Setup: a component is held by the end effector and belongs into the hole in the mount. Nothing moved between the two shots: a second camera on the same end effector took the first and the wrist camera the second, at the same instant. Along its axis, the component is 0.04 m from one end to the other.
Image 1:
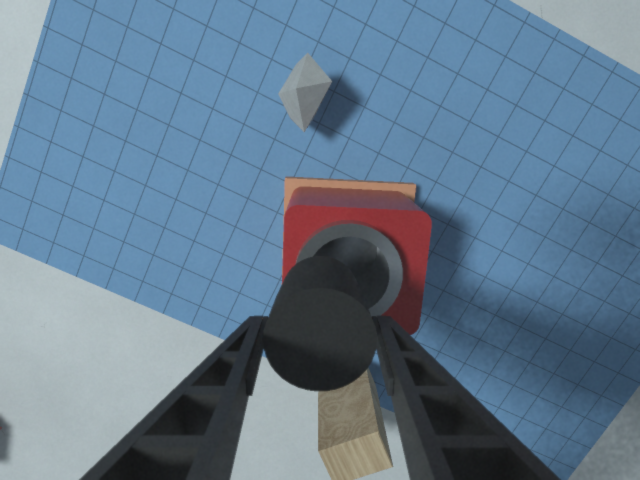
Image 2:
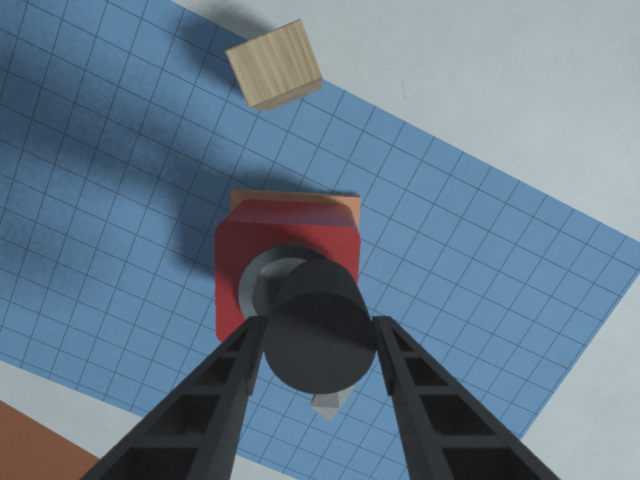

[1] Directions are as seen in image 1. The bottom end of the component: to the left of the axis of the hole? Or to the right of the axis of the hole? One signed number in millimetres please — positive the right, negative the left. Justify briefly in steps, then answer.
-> Leading end at (320, 292), hole at (348, 276)
Gap along the axis ≈ 7.4 mm
Pushed straight in, it lands at (319, 285)
Its miss has a component of 29.3 px to the left
Scale that way ≈ 2.48 px/mm
Offset = 29.3 / 2.48 = 11.8 mm
Answer: -11.8
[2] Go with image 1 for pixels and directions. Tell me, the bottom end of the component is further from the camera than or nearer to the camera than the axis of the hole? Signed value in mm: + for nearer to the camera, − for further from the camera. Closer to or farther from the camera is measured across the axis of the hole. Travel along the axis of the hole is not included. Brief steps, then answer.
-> Image 1: leading end at (320, 292), hole at (348, 276)
Image 2: leading end at (319, 294), hole at (291, 296)
Let g be the gap along the axis, d the offset away from image 1's camera, and s the offset to the right in image 1
s ≈ -11.8 mm
In image 1 it looks 4.0 mm out along the axis: 0.34 g + 0.93 d + 0.09 s = 4.0
In image 2 it looks -2.4 mm out along the axis: 0.39 g - 0.89 d + 0.25 s = -2.4
Solving: g = 7.5 mm, d = 2.7 mm
Answer: -2.7
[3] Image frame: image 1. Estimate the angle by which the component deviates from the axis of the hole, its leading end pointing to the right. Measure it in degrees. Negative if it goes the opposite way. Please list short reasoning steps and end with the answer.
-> Leading end at (320, 292)
30 mm back along its center line: (320, 327)
If it were straight, that would be at (320, 327)
The difference has a component of 0.3 px to the left
At about 3.1 px/mm, that's 0.3 / 3.1 = 0.1 mm
Its rear end leans asin(0.1 / 30) = 0° that way
Answer: 0
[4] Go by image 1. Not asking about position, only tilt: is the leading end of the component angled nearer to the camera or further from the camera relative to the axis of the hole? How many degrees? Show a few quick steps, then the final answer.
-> Leading end at (320, 292)
30 mm back along its center line: (320, 327)
If it were straight, that would be at (320, 327)
The difference has a component of 0.0 px further from the camera
At about 2.84 px/mm, that's 0.0 / 2.84 = 0.0 mm
Its rear end leans asin(0.0 / 30) = 0° that way
Answer: 0°
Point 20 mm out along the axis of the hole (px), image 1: (352, 295)
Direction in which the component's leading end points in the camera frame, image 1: [0.00, -0.26, 0.97]
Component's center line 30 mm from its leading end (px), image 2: (319, 330)
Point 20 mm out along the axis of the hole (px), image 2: (288, 317)
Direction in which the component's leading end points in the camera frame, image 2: [0.00, -0.26, 0.97]
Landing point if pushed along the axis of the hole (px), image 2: (320, 287)
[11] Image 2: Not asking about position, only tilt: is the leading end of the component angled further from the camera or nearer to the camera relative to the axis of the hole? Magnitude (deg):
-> 0°
